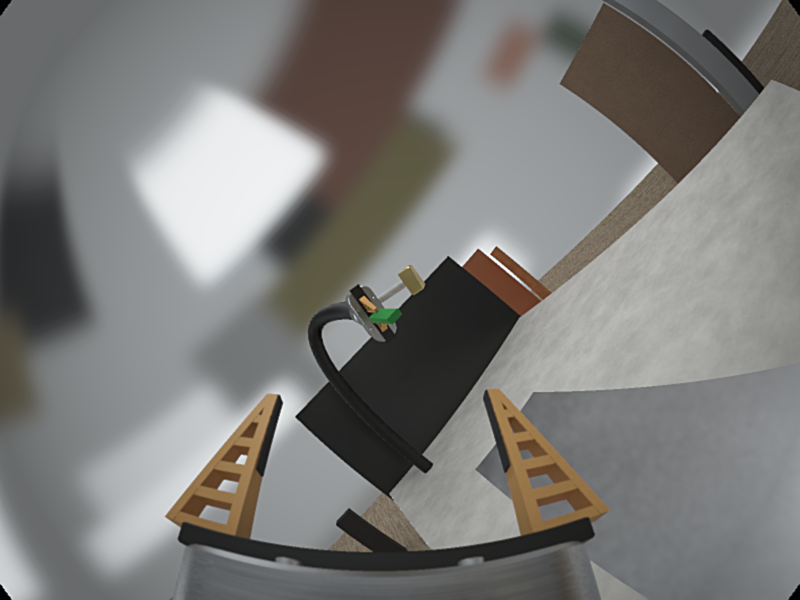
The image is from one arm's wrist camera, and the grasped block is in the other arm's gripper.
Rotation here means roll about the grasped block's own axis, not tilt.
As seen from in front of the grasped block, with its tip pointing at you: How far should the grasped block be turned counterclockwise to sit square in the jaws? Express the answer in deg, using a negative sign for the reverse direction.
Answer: -8

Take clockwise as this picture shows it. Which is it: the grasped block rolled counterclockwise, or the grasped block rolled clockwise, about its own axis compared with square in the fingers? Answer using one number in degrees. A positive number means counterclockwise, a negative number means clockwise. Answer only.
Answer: 8
